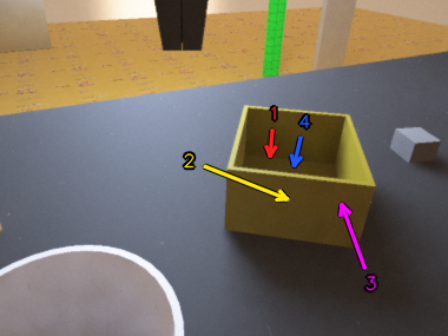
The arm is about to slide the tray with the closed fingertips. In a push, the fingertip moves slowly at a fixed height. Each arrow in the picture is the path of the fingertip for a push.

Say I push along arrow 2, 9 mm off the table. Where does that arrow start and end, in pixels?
From [205, 166] to [287, 198]

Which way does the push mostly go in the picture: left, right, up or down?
right

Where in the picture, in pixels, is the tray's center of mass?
[291, 172]

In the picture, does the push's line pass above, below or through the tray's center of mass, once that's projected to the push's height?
Below it

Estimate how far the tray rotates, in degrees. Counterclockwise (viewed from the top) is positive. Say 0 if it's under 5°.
18
